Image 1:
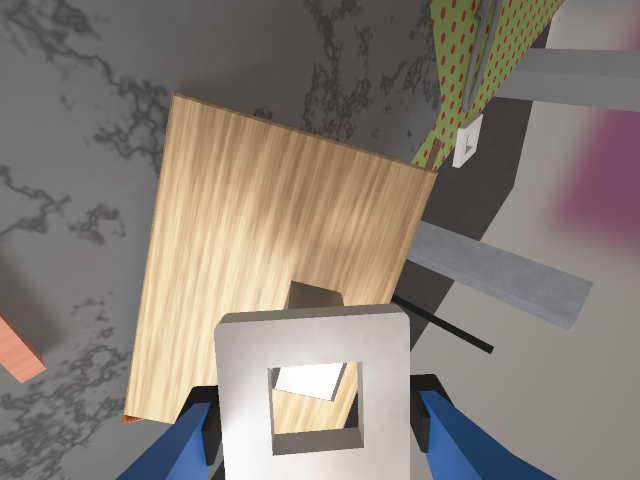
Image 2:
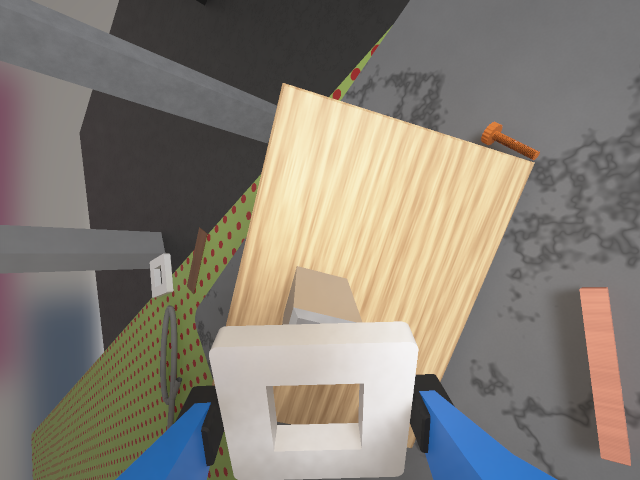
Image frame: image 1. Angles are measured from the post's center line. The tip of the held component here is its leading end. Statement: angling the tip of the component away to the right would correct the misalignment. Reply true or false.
true
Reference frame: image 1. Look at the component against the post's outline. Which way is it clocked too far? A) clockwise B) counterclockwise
B
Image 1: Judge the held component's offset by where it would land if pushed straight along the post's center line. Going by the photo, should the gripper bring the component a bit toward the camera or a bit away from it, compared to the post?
A bit away from the camera, 4.2 mm.
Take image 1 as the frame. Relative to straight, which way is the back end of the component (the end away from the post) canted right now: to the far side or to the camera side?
Camera side
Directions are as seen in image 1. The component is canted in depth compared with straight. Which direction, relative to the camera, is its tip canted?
Away from the camera
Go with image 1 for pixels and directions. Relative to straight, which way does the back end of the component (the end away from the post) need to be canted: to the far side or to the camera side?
Far side
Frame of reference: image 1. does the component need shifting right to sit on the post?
no
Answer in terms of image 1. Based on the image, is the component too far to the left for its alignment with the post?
No
